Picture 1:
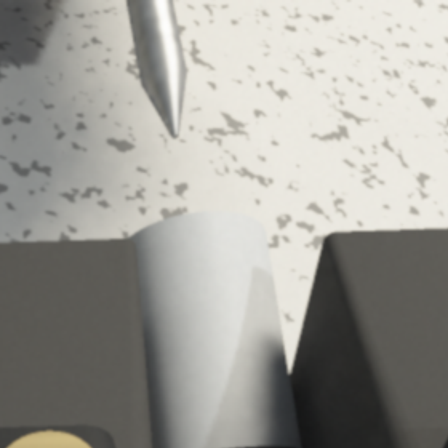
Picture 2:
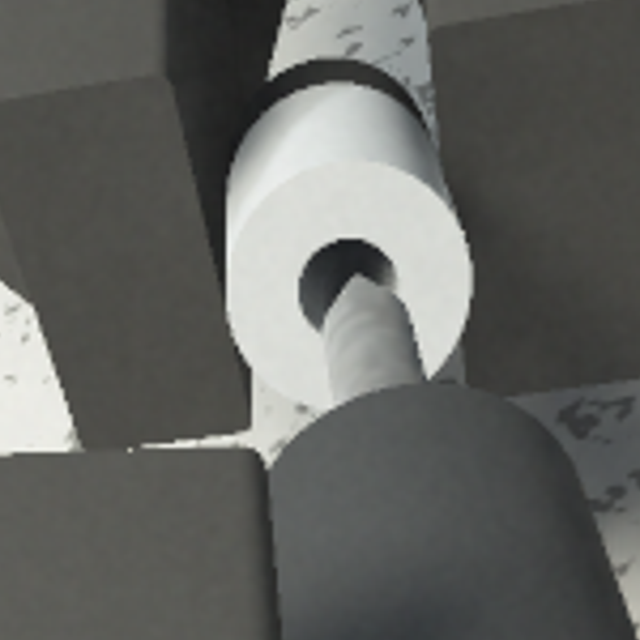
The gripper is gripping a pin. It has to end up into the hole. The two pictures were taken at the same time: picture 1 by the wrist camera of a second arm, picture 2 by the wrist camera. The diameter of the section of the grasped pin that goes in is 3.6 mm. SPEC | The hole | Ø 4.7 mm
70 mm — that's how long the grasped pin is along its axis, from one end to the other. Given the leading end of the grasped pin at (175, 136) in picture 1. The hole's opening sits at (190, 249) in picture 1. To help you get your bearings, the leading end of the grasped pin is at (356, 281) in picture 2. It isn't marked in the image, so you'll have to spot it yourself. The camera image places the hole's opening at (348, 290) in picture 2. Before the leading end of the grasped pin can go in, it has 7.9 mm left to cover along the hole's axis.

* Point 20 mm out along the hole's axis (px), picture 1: (157, 20)
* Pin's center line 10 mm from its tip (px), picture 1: (154, 30)
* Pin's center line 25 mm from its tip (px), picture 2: (416, 558)
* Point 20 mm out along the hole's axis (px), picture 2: (370, 438)
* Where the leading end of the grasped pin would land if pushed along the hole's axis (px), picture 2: (348, 232)
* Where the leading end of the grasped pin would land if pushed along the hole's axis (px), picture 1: (189, 234)
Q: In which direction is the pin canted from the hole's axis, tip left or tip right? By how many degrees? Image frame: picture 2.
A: Left, 1°
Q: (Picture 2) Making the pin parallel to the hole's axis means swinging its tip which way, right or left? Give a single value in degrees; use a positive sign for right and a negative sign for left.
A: 1
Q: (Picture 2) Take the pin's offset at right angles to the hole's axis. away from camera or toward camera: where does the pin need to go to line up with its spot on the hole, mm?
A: away from camera, 3 mm
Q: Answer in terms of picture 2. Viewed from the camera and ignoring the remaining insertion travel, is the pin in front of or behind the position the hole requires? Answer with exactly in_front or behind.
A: in_front
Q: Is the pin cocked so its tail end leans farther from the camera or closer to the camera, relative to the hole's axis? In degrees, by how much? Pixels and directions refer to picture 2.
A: Farther, 5°
